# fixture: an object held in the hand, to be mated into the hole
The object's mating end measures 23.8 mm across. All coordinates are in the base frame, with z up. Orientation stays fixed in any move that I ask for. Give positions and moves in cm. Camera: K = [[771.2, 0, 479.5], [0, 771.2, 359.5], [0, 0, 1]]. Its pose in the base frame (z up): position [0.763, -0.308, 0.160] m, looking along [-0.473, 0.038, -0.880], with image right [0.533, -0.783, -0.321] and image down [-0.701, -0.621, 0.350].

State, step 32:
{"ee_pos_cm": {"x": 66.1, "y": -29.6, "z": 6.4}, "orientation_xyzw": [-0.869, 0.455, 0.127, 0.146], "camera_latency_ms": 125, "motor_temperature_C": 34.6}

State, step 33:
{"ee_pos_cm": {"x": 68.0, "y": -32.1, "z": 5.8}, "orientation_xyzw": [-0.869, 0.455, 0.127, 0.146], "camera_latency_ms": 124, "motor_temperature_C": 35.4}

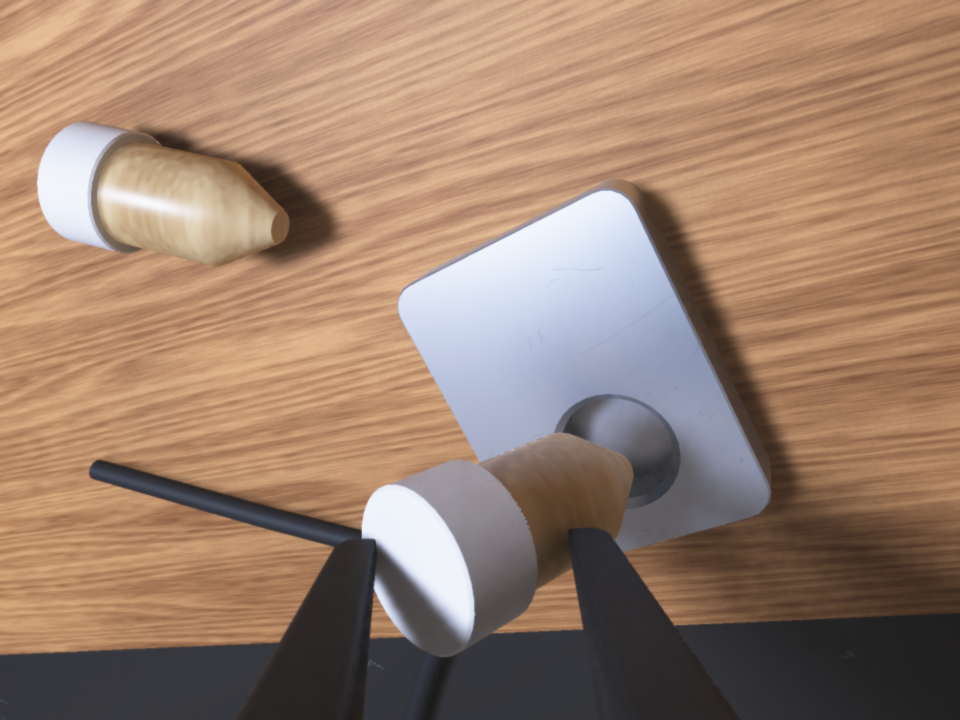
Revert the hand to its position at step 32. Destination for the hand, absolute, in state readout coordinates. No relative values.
{"x": 66.1, "y": -29.6, "z": 6.4}

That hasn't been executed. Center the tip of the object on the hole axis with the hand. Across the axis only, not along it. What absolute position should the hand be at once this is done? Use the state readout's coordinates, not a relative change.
{"x": 67.8, "y": -32.0, "z": 5.8}

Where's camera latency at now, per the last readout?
124 ms
